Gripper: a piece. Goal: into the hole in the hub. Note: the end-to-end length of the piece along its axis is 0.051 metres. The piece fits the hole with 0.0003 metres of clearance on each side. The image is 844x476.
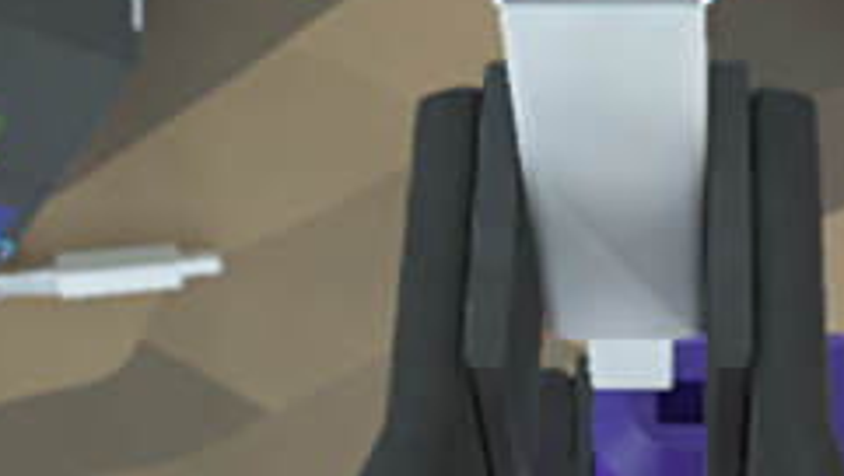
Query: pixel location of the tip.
[632, 370]
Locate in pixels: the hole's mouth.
[698, 402]
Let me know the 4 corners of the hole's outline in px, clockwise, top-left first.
[656, 379], [742, 380], [742, 425], [654, 424]
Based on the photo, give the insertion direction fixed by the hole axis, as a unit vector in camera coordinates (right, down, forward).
[0.01, 0.57, 0.82]
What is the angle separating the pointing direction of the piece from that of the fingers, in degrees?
91
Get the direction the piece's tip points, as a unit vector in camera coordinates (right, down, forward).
[0.02, 0.56, 0.83]
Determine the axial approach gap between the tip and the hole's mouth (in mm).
3.3
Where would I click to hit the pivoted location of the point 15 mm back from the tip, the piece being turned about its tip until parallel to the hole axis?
[622, 205]
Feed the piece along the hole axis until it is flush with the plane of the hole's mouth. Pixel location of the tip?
[633, 402]
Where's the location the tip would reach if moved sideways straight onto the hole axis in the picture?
[698, 371]
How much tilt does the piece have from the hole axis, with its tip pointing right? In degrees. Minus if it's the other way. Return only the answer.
0
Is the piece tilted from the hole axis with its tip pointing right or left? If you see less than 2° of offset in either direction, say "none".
none
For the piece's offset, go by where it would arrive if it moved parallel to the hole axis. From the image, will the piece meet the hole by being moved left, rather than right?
No
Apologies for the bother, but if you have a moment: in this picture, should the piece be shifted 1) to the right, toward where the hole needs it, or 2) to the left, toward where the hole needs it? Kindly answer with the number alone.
1
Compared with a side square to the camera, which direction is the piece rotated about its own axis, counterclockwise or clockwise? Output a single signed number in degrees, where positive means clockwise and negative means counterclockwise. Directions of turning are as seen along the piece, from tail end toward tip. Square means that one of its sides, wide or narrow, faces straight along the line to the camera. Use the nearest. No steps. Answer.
+5
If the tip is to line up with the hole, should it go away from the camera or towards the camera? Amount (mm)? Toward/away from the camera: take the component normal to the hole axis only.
0.1 mm towards
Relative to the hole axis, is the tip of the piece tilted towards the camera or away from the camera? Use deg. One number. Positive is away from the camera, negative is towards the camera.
+1
